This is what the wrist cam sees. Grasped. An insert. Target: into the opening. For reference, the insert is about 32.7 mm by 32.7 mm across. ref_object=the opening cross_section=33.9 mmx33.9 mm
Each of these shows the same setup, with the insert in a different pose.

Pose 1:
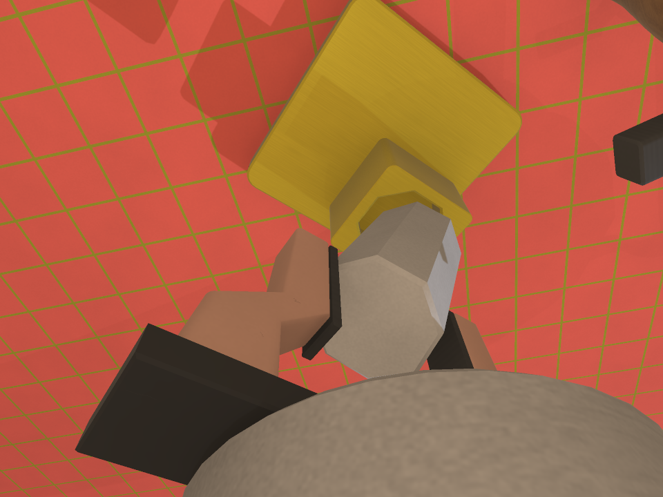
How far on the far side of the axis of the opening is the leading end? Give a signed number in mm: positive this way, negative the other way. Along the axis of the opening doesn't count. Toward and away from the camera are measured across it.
-3.2

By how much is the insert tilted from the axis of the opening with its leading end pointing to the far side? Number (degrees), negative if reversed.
21.1

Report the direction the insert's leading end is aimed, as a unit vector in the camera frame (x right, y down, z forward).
[0.32, -0.29, 0.90]

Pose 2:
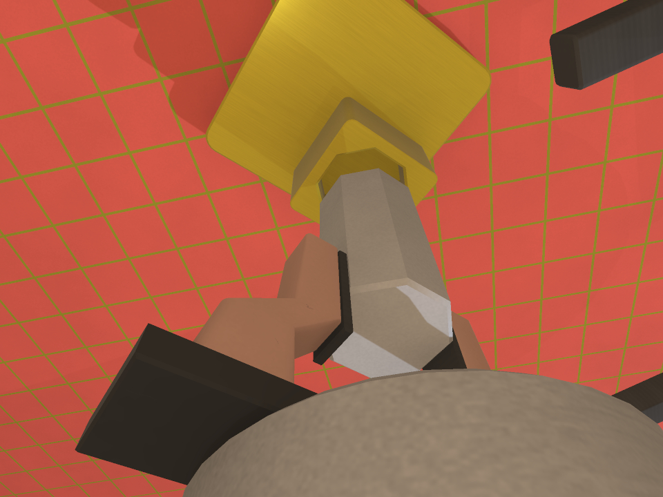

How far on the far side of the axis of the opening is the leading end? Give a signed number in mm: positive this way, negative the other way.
0.0

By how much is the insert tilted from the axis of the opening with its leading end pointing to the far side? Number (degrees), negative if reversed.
0.0

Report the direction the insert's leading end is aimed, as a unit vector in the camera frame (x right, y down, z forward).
[-0.03, -0.55, 0.83]

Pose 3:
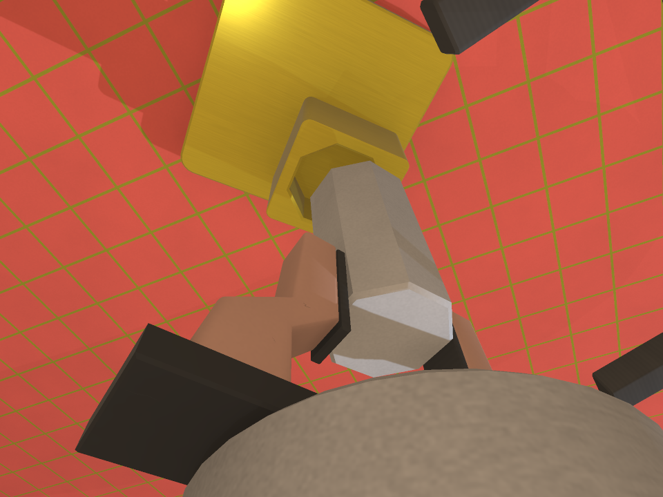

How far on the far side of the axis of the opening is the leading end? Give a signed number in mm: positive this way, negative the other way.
-0.5

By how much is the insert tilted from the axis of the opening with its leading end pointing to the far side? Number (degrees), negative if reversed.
-3.9

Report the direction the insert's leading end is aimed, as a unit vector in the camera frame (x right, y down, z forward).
[-0.09, -0.60, 0.79]
